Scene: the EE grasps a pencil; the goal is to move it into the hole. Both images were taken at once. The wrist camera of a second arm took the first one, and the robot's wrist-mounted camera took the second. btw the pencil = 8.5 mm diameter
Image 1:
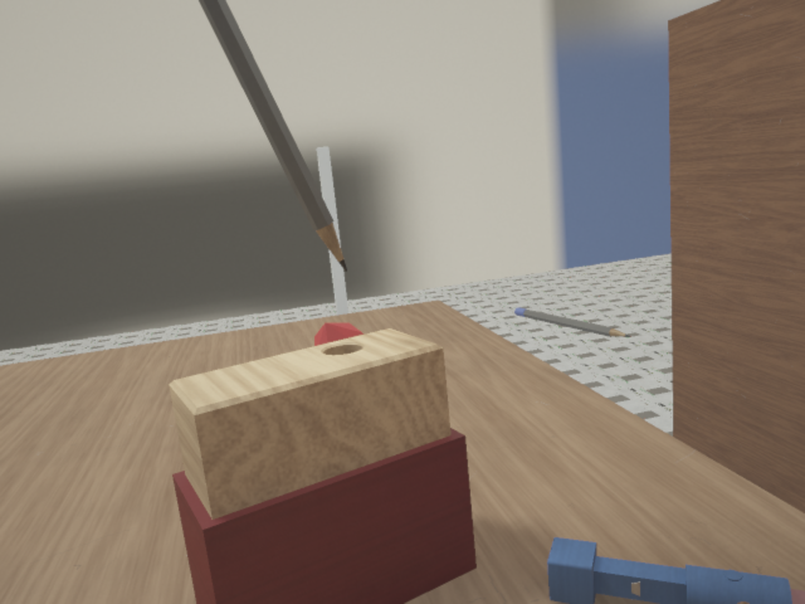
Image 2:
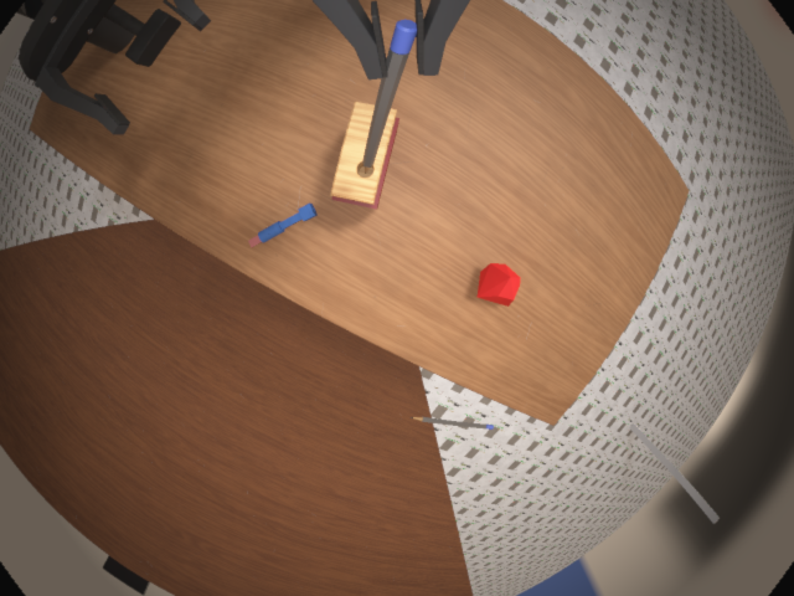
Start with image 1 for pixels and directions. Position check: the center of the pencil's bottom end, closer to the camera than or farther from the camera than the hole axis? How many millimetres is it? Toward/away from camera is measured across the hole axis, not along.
6 mm farther
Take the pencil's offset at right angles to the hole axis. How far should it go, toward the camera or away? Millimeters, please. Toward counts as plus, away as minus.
+6 mm
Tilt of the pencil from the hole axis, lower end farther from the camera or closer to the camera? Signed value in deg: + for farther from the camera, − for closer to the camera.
+4
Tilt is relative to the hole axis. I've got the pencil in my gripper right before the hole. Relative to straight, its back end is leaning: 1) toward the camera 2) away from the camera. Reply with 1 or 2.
1
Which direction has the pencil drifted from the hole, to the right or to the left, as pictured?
It has drifted to the right.
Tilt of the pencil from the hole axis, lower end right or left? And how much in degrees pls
19° right
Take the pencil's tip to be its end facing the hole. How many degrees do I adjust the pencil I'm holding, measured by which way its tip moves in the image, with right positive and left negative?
-19°
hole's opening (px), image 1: (342, 348)
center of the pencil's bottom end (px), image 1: (346, 271)
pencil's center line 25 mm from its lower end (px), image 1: (317, 211)
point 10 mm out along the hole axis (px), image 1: (339, 323)
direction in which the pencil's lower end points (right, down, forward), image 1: [0.41, 0.87, 0.29]
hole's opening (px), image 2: (365, 169)
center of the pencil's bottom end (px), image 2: (365, 173)
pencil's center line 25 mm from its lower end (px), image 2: (369, 159)
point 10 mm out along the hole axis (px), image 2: (364, 167)
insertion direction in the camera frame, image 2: [-0.05, -0.29, 0.96]
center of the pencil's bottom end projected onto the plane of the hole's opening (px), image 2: (367, 177)
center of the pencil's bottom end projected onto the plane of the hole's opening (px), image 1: (354, 342)
